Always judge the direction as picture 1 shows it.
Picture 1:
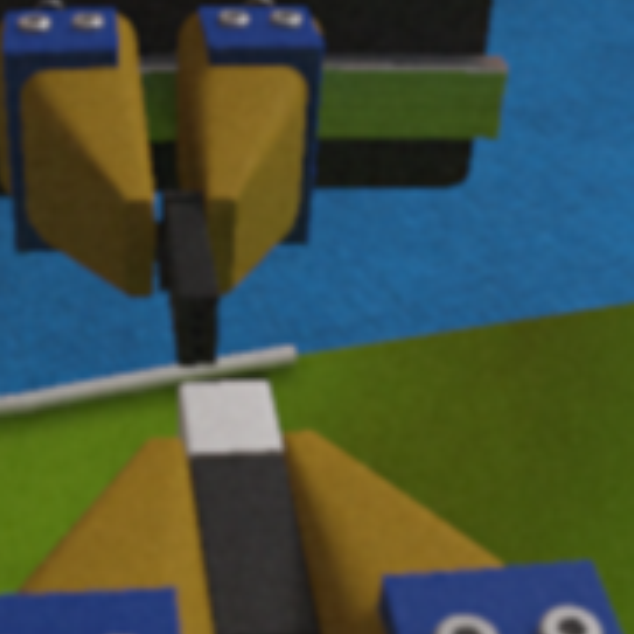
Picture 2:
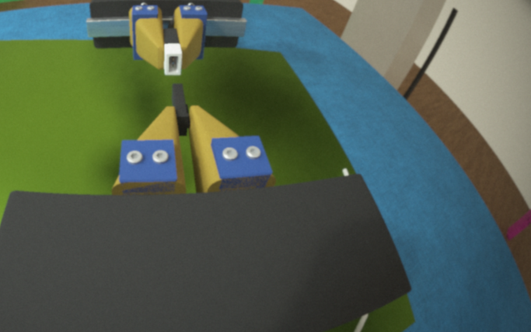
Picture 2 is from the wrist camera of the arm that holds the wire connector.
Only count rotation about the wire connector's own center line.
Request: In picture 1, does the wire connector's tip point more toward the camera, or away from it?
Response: toward
